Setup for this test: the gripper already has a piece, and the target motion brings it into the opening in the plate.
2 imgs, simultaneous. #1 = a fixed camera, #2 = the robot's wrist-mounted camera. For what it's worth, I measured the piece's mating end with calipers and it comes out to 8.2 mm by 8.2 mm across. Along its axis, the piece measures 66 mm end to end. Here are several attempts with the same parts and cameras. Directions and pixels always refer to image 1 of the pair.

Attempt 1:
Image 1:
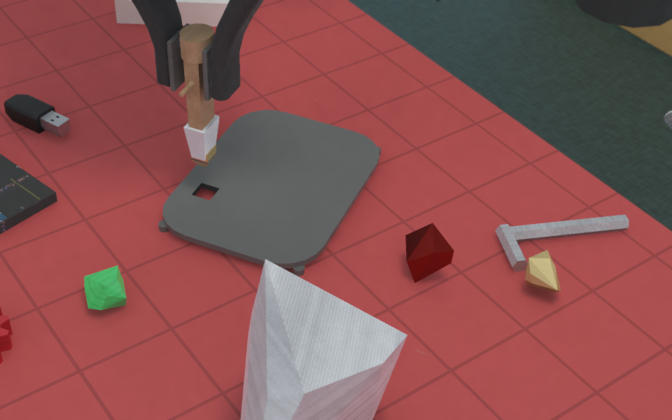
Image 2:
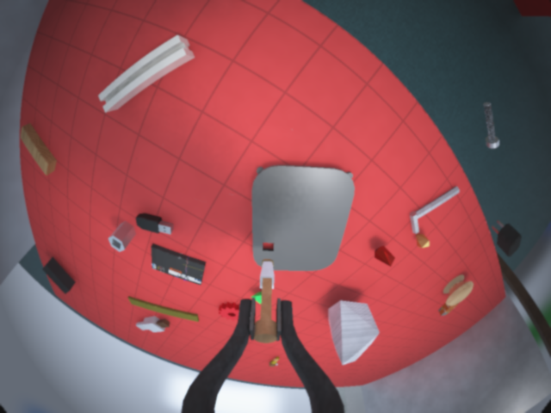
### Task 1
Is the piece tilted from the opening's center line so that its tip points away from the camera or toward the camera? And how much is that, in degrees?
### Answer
0.0 degrees
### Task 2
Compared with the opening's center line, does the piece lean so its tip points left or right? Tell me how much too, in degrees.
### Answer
0.0 degrees
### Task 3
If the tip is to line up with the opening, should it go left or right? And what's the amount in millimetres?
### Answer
0 mm
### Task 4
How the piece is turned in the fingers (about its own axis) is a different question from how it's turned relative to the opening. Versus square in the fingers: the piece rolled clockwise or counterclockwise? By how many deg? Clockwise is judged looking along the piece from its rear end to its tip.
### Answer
0.0 degrees

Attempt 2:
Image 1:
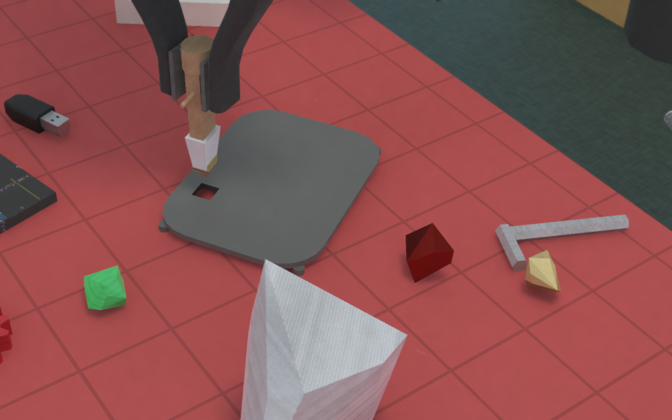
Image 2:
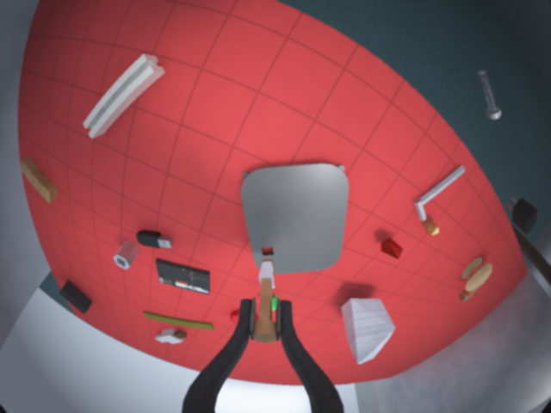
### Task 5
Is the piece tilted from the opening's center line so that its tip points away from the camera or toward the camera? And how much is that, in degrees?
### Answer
0.1 degrees toward
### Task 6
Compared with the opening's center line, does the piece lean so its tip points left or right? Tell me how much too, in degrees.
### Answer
0.1 degrees right
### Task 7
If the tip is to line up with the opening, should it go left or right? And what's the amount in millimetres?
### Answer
0 mm
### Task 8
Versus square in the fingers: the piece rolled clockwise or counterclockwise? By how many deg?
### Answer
7.6 degrees counterclockwise

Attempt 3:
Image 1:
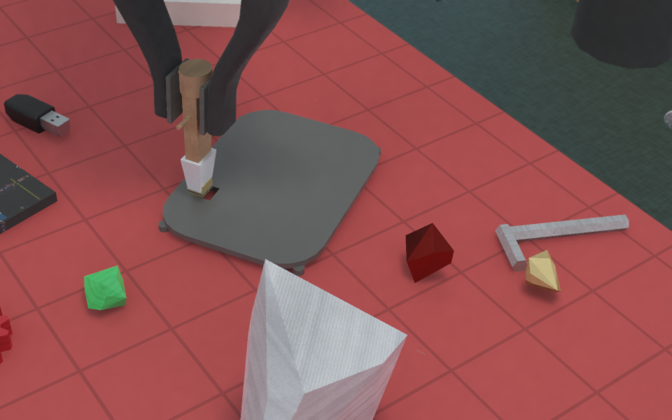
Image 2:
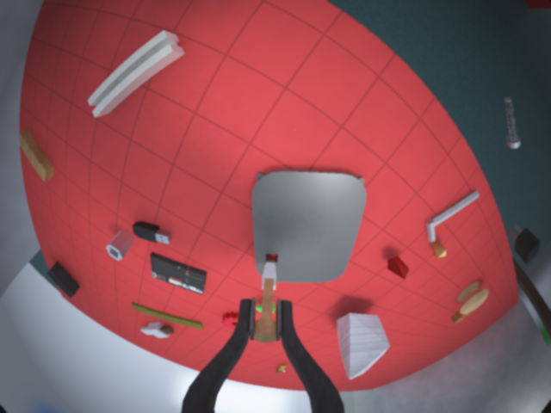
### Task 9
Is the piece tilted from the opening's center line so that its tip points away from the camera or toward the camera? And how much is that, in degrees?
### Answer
1.4 degrees toward
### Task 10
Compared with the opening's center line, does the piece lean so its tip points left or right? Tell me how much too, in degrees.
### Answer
1.2 degrees left
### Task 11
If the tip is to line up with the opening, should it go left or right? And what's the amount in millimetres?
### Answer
3 mm right
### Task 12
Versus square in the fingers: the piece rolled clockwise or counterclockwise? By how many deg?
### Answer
0.1 degrees clockwise

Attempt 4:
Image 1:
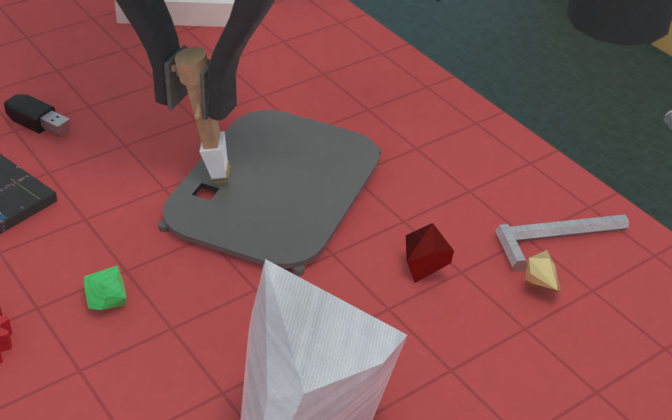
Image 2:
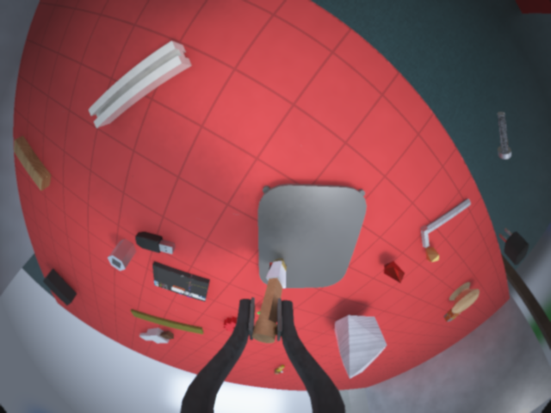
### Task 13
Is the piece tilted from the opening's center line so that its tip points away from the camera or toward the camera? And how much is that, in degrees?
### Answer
3.0 degrees toward
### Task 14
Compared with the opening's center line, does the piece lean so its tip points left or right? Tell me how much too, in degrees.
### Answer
9.7 degrees right
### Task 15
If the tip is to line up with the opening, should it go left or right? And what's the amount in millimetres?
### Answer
8 mm left
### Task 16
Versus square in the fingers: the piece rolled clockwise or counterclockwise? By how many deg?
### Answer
23.3 degrees counterclockwise

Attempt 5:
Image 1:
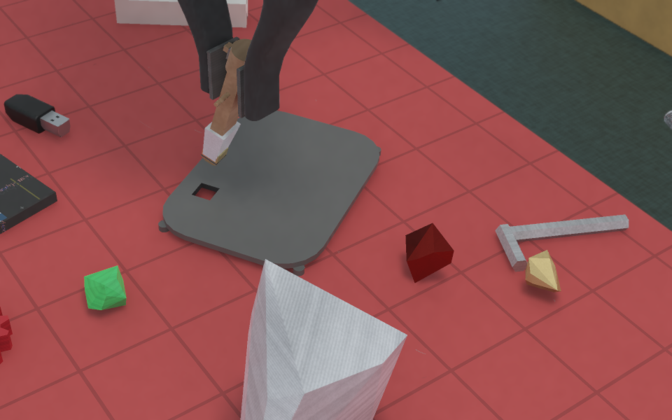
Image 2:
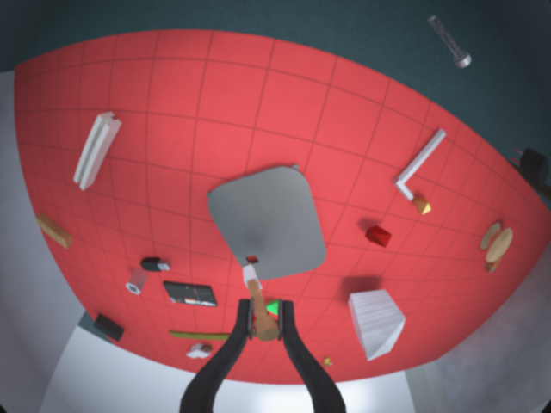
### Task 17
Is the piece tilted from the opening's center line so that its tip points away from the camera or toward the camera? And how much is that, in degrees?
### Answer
9.3 degrees away
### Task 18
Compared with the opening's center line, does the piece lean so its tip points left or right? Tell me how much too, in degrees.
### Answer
14.5 degrees left
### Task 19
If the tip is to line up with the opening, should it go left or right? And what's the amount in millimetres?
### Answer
3 mm left
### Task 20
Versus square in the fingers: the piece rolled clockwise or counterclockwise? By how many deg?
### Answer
17.0 degrees counterclockwise
